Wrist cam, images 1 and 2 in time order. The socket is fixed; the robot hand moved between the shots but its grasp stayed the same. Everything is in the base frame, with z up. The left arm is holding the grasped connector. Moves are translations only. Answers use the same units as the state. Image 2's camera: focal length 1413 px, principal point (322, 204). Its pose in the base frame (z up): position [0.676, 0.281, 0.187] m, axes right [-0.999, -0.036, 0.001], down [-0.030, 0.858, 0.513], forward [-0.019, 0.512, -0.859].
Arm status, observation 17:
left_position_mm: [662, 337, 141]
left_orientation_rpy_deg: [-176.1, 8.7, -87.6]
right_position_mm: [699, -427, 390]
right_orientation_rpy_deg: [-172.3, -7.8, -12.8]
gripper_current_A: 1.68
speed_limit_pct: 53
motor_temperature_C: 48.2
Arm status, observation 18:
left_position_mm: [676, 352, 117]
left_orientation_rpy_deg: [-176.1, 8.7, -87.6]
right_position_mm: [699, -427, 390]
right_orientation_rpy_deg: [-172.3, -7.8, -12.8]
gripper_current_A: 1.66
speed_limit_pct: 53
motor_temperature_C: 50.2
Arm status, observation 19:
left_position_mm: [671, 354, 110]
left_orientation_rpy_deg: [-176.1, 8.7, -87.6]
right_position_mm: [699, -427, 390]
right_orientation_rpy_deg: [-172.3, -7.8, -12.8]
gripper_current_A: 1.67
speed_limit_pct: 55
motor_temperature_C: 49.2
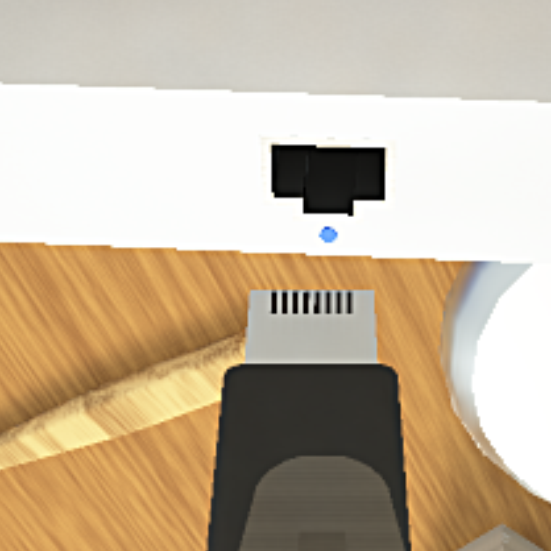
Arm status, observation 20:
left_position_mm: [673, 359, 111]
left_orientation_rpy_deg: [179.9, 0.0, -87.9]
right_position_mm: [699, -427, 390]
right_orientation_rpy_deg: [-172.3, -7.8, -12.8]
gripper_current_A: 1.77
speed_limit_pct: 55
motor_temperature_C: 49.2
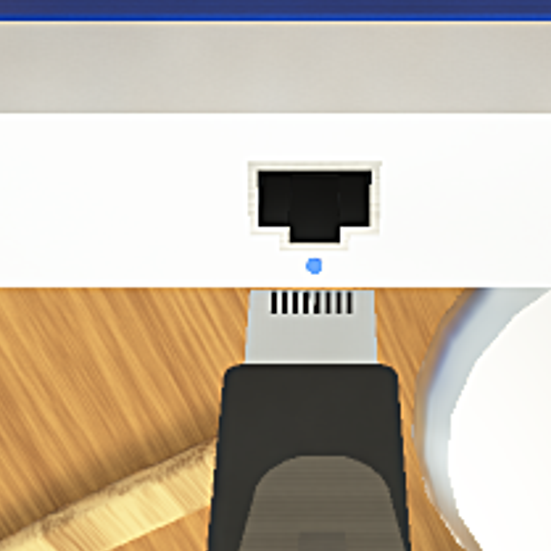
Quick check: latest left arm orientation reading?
[179.9, 0.0, -87.9]
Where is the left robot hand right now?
[673, 359, 111]
